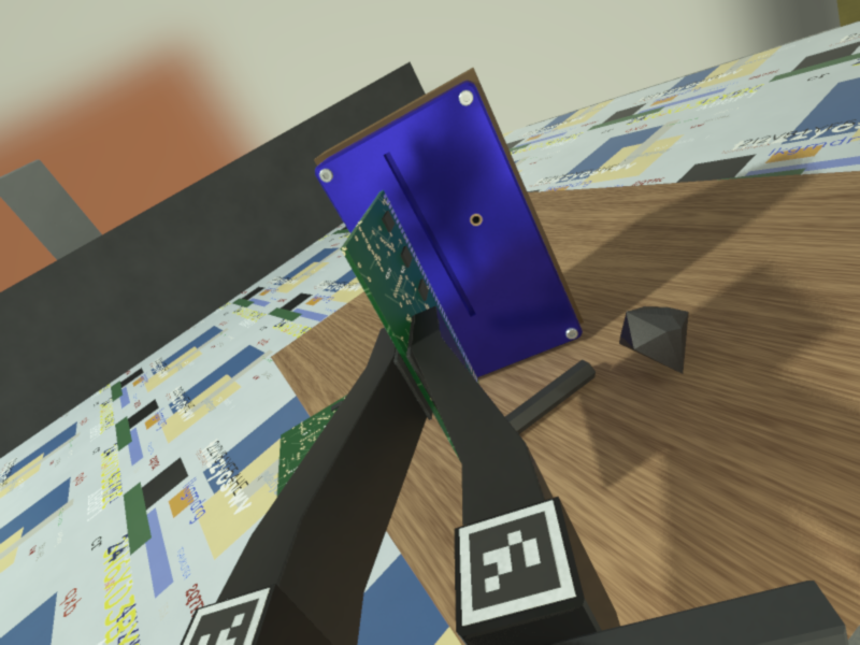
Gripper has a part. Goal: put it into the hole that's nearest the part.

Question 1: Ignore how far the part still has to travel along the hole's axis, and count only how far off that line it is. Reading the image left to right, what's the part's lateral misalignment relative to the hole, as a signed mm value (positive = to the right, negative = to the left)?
+3 mm
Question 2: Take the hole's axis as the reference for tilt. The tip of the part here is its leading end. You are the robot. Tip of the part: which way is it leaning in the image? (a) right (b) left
a
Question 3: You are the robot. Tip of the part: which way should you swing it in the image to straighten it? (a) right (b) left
b
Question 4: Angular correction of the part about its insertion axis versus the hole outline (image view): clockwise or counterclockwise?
counterclockwise
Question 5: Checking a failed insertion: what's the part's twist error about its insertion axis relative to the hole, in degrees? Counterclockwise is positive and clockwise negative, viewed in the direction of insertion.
-3°
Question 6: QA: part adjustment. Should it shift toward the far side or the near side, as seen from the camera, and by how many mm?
Near side, 3 mm
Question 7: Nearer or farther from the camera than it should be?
farther
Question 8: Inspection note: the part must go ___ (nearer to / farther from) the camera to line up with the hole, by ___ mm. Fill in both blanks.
Nearer to, 3 mm
